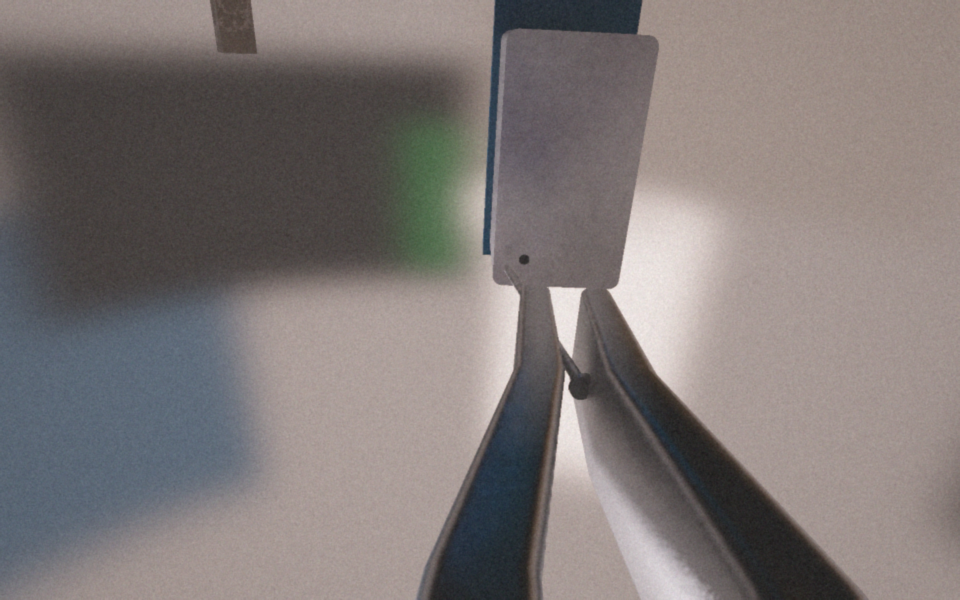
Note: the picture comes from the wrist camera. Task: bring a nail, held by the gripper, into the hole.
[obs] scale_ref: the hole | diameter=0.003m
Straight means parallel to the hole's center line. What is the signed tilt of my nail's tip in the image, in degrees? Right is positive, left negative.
-10°
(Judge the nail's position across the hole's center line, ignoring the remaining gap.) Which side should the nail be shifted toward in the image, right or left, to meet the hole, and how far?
Right, 5 mm
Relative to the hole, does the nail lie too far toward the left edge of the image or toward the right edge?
It lies too far toward the left edge.
